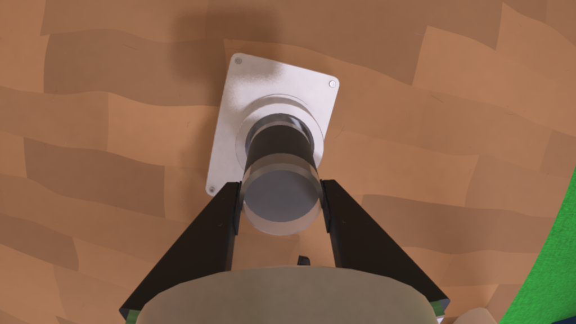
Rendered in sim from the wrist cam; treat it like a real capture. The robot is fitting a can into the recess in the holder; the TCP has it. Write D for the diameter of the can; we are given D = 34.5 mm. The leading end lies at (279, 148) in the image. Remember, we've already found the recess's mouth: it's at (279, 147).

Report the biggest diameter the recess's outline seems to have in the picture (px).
64

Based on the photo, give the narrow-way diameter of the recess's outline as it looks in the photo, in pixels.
61

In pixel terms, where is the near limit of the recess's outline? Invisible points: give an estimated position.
(278, 115)

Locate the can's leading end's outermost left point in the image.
(253, 150)

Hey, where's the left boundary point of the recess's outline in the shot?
(247, 149)

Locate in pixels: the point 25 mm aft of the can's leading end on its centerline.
(280, 167)

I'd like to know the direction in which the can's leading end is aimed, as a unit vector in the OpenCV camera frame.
[-0.03, -0.41, 0.91]

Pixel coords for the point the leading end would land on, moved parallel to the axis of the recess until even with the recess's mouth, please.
(279, 147)

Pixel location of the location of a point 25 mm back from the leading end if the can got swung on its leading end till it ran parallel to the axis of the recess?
(280, 162)

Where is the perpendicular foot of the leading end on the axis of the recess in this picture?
(279, 148)
